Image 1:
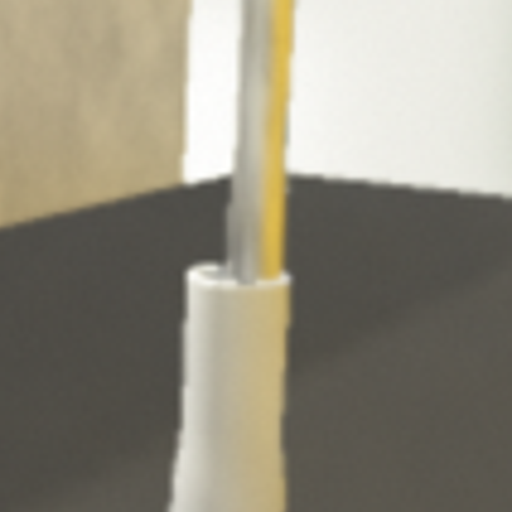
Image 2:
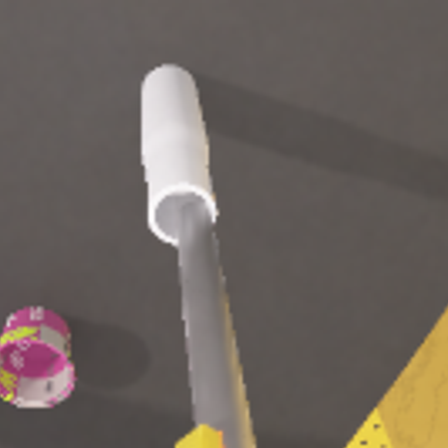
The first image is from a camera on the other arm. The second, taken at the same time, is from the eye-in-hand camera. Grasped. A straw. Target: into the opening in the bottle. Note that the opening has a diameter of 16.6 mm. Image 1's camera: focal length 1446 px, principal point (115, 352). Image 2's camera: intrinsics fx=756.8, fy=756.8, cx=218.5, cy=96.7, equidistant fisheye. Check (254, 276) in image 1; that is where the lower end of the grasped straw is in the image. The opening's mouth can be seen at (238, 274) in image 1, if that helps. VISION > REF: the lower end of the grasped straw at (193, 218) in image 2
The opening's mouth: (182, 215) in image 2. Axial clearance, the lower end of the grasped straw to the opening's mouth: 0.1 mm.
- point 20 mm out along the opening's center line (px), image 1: (243, 176)
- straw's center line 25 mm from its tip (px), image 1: (260, 151)
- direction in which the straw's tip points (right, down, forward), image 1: [-0.02, 0.96, 0.27]
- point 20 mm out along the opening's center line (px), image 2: (186, 249)
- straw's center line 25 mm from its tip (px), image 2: (199, 262)
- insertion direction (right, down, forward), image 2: [-0.10, -0.32, 0.94]
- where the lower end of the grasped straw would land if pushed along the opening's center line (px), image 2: (193, 218)
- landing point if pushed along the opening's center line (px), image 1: (254, 276)

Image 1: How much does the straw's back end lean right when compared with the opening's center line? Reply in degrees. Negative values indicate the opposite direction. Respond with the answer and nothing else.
0

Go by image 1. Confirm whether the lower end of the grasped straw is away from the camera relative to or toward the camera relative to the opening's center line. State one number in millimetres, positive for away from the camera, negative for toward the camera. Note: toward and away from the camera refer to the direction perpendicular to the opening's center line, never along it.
-1.0

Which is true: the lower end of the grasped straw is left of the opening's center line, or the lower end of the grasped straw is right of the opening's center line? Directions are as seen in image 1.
right

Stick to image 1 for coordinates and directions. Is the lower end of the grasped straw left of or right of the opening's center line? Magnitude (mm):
3.2 mm right

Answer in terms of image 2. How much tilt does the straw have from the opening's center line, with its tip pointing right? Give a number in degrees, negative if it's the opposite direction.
0
